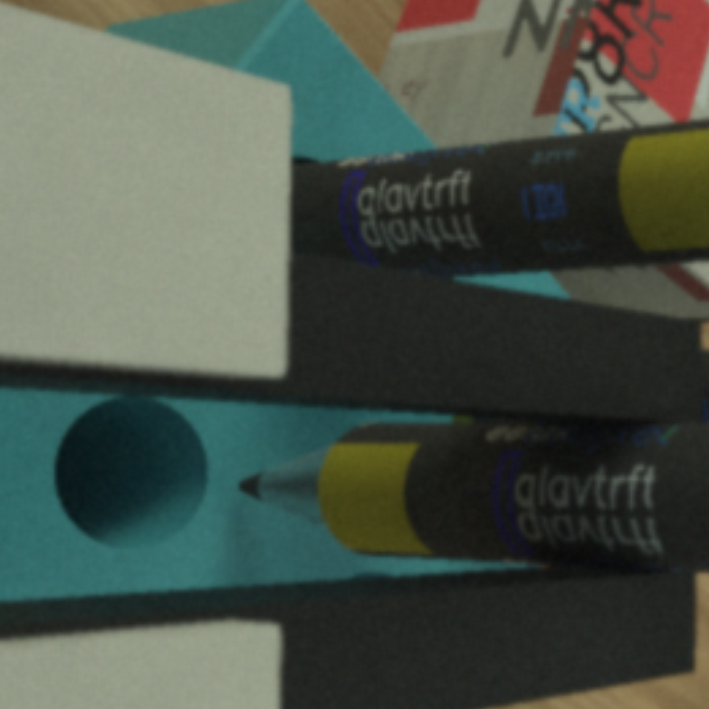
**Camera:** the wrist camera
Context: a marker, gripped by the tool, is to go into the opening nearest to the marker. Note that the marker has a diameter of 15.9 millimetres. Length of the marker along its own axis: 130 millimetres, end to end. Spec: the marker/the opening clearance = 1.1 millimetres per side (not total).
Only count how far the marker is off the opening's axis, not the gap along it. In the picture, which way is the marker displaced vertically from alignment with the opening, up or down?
Down
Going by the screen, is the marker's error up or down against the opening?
The error is down on the screen.
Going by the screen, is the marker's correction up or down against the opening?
The correction is up on the screen.
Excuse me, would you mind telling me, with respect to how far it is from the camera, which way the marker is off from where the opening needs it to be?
Too far from the camera
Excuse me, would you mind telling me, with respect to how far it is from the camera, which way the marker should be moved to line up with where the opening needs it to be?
Nearer the camera
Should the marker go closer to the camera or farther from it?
Closer
